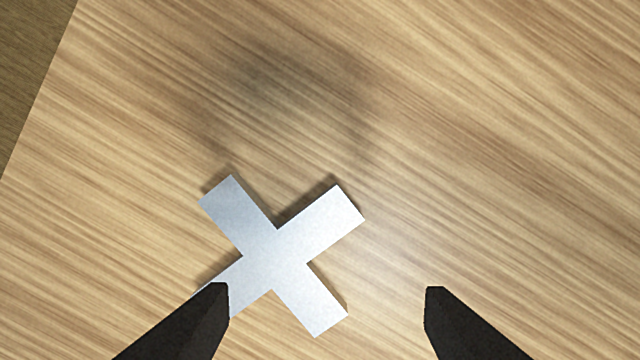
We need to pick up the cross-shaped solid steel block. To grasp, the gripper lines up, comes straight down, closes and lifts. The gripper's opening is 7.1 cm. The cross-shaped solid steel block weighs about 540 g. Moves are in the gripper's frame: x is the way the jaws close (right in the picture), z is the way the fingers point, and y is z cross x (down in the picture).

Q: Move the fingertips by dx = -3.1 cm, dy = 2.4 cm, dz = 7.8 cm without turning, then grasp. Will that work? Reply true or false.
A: false
